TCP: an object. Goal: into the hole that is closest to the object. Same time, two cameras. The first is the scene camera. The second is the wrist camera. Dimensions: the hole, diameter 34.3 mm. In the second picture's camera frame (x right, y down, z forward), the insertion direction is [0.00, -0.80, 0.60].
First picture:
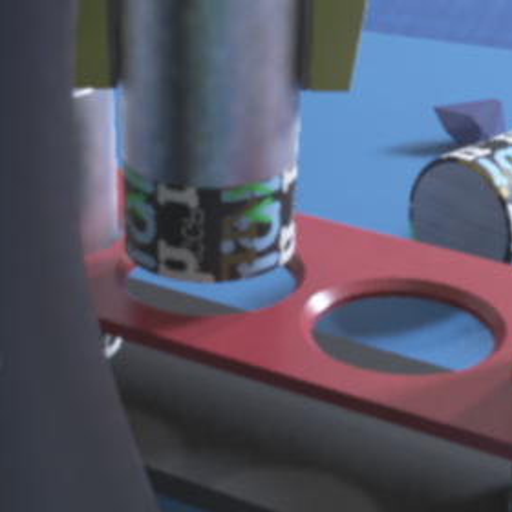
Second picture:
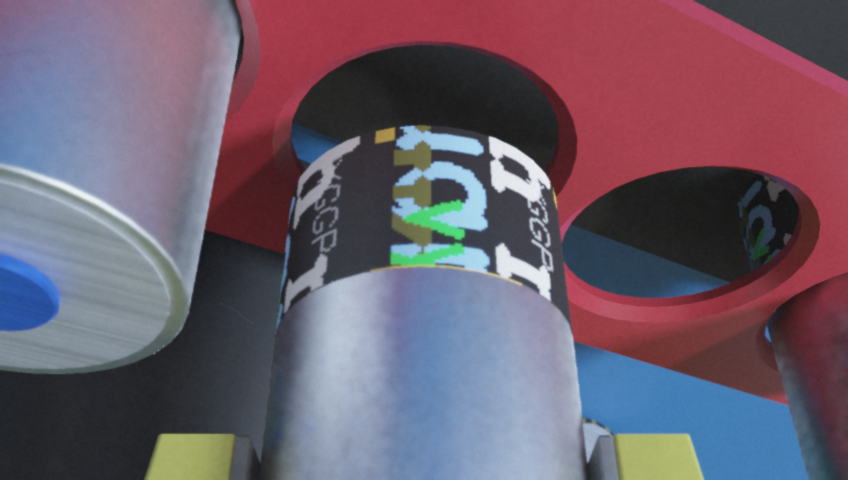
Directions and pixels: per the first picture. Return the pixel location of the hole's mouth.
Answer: (209, 270)
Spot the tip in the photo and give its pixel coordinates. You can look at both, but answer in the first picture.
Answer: (208, 246)
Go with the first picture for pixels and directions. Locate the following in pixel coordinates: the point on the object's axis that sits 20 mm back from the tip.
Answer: (209, 148)
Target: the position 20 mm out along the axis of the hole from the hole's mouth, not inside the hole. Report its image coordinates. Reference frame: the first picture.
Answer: (210, 175)
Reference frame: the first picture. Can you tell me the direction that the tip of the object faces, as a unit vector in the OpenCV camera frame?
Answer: [0.02, 0.81, 0.59]
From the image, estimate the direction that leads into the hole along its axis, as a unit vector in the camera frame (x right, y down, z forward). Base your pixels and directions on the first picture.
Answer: [0.02, 0.81, 0.59]
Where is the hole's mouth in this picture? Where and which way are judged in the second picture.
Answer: (424, 158)
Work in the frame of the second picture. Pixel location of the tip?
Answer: (423, 216)
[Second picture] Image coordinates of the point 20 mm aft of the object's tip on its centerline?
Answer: (423, 357)
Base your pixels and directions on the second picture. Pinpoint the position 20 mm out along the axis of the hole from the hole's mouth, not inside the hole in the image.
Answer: (425, 290)
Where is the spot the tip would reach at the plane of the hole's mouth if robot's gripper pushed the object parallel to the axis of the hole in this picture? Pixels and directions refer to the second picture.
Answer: (423, 175)
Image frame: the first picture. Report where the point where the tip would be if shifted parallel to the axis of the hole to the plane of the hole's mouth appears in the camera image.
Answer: (208, 277)
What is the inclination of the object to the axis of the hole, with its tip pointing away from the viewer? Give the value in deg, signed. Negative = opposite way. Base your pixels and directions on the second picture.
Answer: 0
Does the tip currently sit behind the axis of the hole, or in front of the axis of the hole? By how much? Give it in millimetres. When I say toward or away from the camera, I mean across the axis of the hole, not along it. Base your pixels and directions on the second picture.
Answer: 3.2 mm behind
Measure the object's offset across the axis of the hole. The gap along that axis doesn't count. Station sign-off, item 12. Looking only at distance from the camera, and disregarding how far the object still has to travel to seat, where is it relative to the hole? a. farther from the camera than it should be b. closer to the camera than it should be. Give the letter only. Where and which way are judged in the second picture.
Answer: a
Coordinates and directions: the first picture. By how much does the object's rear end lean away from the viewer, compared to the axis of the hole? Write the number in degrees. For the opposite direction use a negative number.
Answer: 0
